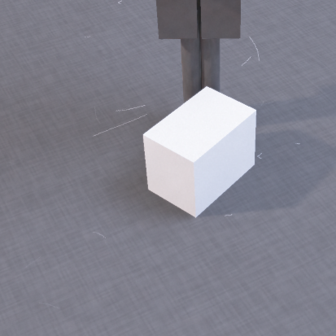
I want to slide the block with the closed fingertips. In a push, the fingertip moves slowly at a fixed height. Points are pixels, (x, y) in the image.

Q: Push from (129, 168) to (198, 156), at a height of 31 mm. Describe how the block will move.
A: It slides, and turns counterclockwise by about 25° (seen from above).
